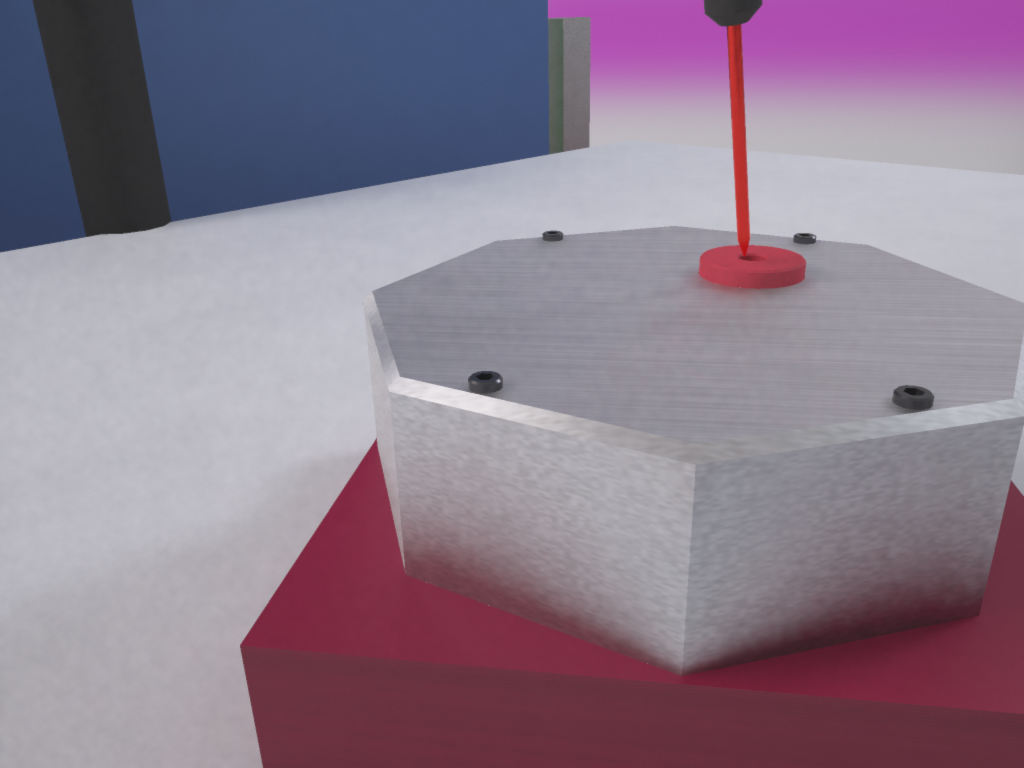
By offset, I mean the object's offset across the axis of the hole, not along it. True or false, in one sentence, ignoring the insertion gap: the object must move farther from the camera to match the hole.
True, it must move farther from the camera.
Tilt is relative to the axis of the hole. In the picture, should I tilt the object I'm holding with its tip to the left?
Yes
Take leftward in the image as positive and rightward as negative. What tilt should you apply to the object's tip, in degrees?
7°
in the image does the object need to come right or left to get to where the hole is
right
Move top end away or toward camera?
away
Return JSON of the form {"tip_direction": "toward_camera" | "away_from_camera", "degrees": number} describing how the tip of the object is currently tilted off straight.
{"tip_direction": "away_from_camera", "degrees": 10}
